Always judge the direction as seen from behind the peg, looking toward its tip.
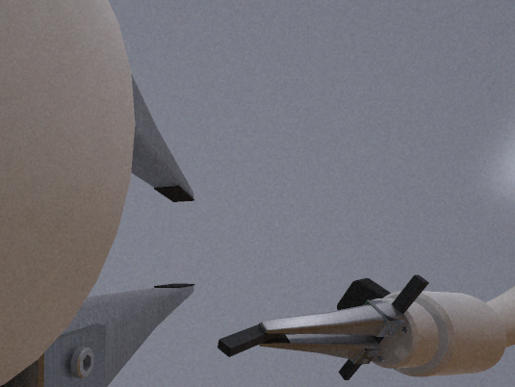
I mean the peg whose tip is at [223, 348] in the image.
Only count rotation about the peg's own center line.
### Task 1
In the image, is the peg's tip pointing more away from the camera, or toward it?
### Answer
Toward
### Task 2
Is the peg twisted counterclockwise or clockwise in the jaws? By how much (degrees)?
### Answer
Clockwise, 13°
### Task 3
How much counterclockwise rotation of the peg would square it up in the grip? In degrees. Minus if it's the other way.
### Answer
13
